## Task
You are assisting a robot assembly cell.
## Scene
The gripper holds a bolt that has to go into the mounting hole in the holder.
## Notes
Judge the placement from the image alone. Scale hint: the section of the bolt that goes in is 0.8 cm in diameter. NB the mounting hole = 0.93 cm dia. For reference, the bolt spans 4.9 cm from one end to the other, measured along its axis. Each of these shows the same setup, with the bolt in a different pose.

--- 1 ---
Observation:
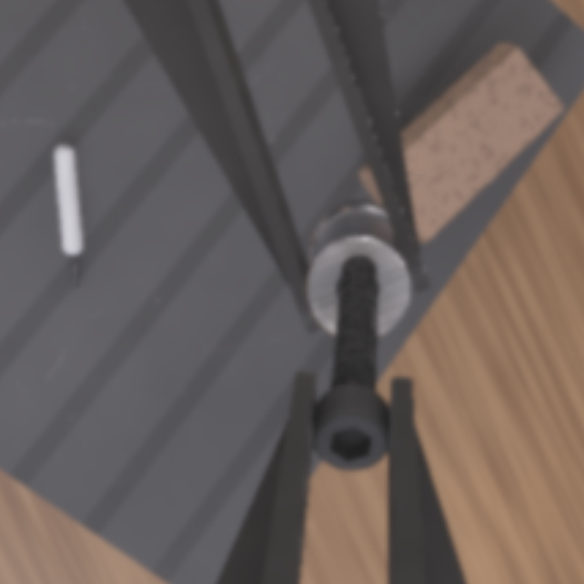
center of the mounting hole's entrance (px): (357, 289)

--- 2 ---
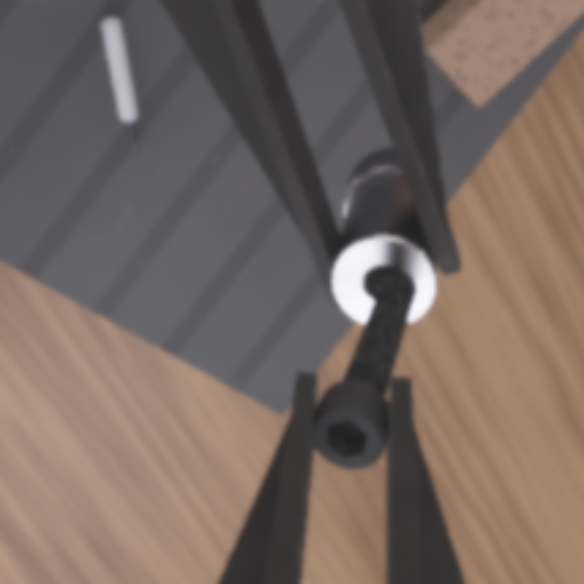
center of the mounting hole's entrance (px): (383, 283)

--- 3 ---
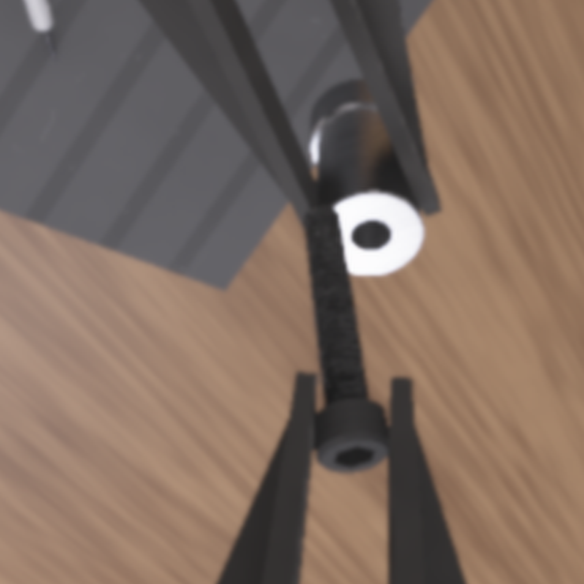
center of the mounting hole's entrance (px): (371, 235)

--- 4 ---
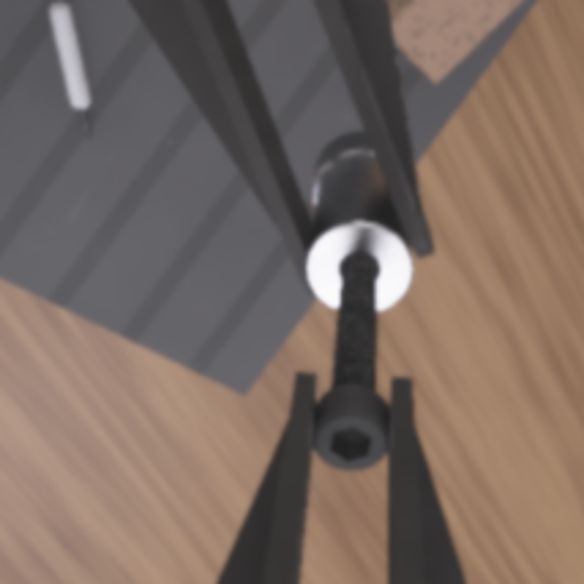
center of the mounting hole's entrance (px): (359, 269)

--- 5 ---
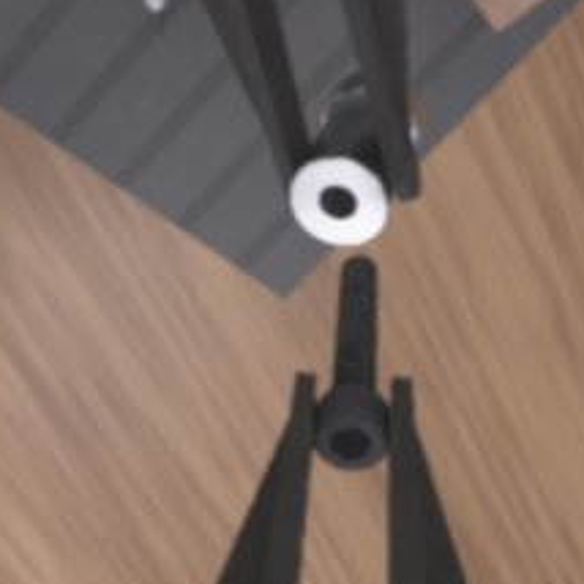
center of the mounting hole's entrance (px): (338, 202)

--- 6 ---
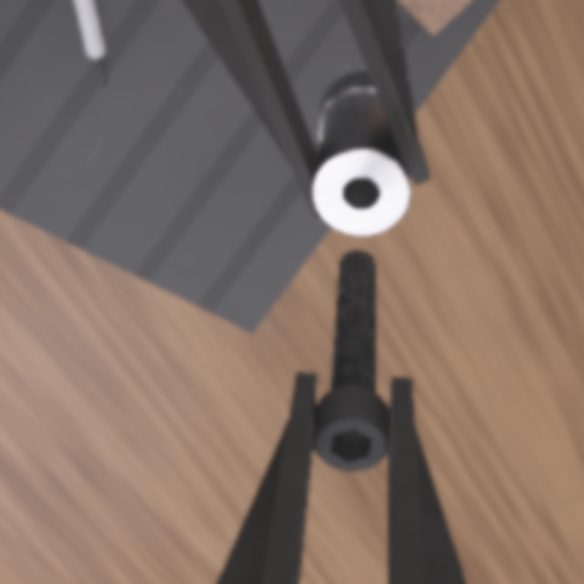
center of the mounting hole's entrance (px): (361, 193)
